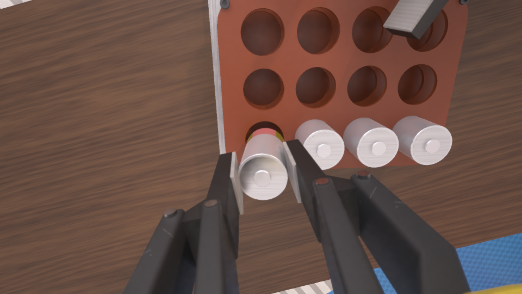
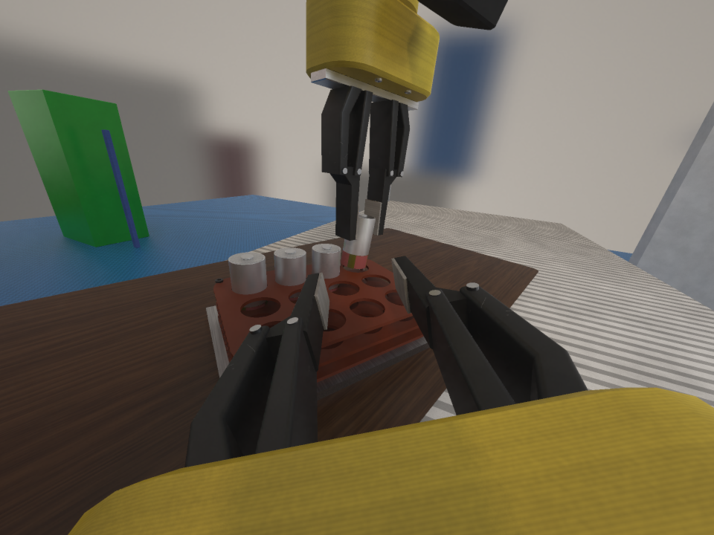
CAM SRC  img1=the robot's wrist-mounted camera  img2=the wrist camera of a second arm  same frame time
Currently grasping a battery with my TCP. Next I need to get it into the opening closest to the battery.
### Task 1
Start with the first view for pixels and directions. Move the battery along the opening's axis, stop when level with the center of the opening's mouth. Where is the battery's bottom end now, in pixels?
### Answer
[265, 145]
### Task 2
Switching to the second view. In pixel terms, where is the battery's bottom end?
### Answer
[353, 264]
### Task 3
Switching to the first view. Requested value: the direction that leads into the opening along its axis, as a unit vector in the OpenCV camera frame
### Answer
[-0.06, -0.34, 0.94]
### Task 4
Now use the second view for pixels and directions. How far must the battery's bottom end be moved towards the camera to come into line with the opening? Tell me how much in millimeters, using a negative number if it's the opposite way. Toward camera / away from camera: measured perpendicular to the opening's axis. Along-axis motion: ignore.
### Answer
3
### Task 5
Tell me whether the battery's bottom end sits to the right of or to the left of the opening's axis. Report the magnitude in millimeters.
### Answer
3 mm left
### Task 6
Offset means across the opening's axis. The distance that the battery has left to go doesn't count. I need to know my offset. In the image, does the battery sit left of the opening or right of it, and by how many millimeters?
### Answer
Left of it, 3 mm
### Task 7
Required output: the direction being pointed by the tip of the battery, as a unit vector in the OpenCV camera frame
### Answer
[-0.18, 0.93, 0.33]
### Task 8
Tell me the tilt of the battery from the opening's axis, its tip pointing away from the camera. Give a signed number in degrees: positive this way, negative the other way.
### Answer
-3
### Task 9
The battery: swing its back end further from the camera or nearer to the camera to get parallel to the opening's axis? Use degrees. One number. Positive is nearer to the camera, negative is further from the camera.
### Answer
3
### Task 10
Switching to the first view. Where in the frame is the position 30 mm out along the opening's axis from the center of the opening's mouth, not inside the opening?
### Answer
[268, 156]
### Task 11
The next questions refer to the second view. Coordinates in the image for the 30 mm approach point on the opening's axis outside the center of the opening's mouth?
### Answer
[358, 238]
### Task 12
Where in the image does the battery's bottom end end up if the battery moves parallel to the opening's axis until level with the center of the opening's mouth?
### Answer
[353, 265]
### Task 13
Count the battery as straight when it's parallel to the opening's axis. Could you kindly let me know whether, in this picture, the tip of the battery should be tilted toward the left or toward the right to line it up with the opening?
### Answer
The tip should be tilted toward the right.
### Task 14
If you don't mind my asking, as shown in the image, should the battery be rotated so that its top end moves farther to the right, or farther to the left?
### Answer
Its top end should move 6° farther to the left.
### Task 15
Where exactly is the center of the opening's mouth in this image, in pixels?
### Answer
[355, 267]
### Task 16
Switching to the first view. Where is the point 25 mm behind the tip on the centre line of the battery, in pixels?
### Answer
[264, 159]
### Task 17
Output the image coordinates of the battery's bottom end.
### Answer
[265, 146]
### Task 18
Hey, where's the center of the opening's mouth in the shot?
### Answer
[264, 140]
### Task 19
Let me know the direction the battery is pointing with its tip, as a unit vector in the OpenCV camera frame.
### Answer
[0.06, -0.33, 0.94]
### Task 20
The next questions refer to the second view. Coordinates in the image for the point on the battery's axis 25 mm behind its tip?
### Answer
[357, 240]
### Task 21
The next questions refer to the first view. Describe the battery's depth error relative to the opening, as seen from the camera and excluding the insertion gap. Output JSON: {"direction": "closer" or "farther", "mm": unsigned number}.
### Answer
{"direction": "farther", "mm": 4}
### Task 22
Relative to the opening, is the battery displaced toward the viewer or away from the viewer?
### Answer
Away from the viewer
